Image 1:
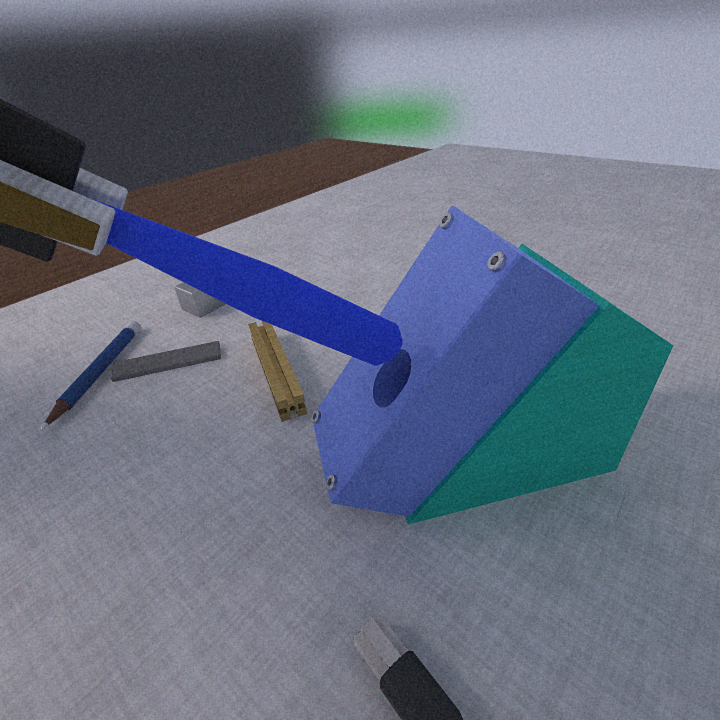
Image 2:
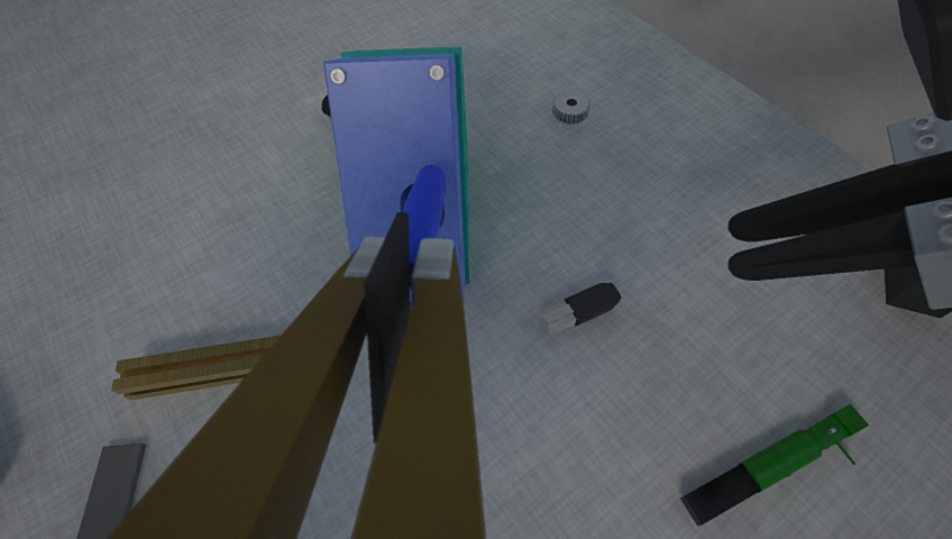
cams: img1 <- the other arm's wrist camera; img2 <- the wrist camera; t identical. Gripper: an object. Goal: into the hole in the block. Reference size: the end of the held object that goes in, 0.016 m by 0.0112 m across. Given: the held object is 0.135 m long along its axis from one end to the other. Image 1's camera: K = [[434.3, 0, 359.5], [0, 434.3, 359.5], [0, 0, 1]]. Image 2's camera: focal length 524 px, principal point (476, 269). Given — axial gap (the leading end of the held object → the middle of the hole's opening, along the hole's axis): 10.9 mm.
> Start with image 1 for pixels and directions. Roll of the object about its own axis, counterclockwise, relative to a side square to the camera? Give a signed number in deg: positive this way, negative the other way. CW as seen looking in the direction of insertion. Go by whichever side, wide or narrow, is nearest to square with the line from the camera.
-26

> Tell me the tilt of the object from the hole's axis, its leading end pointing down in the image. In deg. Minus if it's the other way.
1

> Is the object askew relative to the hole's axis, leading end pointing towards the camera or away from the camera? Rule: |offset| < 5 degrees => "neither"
neither

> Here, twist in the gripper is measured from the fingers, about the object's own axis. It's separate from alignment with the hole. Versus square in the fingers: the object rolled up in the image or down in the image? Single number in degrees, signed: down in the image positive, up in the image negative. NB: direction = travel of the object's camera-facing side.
0

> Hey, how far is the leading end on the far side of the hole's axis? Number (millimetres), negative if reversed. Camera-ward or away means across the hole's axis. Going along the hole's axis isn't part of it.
-11.6

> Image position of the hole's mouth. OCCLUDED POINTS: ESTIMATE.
(391, 378)

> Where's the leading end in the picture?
(393, 348)

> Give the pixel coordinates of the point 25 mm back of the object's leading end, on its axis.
(330, 321)

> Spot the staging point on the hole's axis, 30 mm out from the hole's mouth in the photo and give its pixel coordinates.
(320, 352)

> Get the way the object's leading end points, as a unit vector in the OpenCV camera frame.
[0.81, 0.32, 0.50]

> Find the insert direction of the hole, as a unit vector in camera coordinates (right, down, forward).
[0.83, 0.30, 0.47]

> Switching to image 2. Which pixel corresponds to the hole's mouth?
(422, 209)

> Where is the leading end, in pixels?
(432, 182)

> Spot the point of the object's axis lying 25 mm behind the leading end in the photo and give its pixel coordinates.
(427, 198)

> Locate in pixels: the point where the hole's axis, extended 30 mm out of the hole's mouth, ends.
(414, 232)

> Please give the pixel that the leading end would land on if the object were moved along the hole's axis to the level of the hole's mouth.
(434, 176)

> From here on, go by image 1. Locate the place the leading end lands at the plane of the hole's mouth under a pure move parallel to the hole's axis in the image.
(418, 358)

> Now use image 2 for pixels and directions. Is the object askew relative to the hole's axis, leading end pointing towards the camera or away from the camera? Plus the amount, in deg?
2 degrees away

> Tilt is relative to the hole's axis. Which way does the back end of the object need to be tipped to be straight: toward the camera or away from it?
The back end needs to be tipped away from the camera.
